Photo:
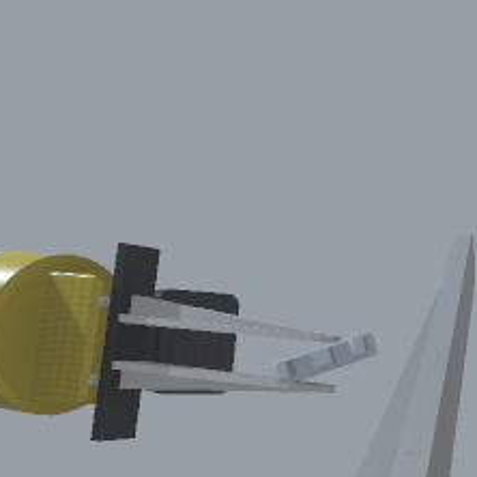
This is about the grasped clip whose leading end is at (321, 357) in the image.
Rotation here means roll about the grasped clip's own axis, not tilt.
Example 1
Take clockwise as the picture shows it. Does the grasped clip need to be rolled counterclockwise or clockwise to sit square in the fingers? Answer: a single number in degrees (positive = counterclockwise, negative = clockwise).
-23
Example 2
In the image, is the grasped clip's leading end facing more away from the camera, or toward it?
toward
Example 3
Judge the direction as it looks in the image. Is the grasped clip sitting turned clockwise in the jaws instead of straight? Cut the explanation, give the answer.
no
